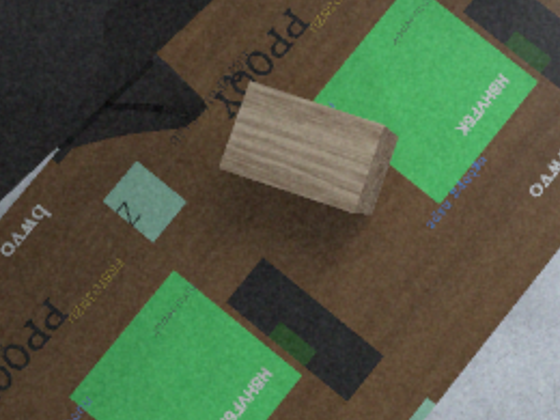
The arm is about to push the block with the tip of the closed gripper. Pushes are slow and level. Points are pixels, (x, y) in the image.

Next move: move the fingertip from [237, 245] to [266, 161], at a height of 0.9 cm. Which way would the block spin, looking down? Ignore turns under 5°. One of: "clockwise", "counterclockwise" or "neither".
clockwise
